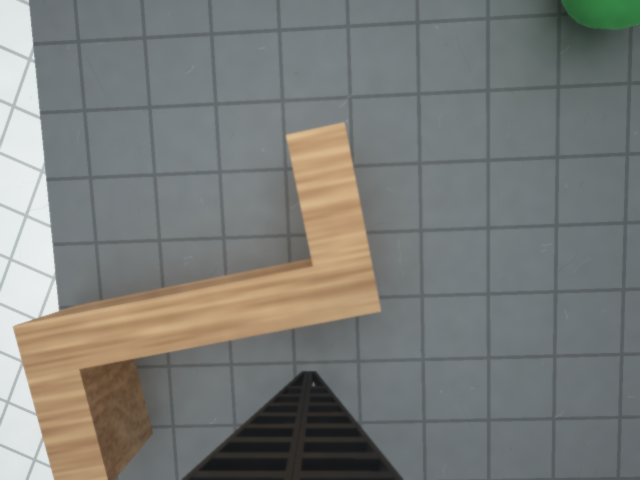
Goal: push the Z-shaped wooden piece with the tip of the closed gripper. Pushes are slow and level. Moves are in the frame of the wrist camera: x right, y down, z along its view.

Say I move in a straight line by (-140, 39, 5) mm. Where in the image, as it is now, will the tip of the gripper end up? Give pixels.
(48, 442)

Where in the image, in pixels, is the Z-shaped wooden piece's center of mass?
(208, 307)

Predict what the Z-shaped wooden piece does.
It slides, and turns clockwise by about 15° (seen from above).

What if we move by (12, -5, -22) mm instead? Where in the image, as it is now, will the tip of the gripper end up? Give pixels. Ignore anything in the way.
(335, 389)

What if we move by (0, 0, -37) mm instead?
(304, 425)

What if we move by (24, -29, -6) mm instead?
(356, 322)

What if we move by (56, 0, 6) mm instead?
(413, 369)

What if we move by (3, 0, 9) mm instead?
(316, 366)
